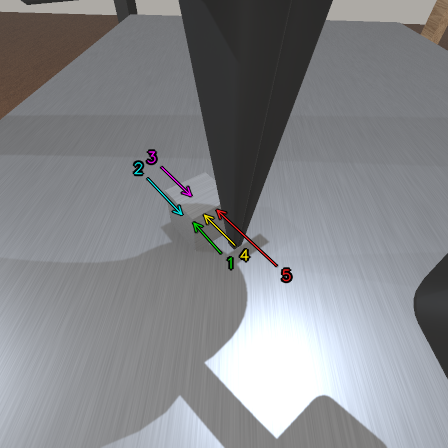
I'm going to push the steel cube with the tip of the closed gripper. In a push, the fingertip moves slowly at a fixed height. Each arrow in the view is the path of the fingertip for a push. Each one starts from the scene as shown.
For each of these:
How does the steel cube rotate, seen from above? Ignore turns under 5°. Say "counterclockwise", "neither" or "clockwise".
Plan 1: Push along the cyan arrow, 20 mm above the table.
counterclockwise
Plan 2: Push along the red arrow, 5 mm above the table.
counterclockwise
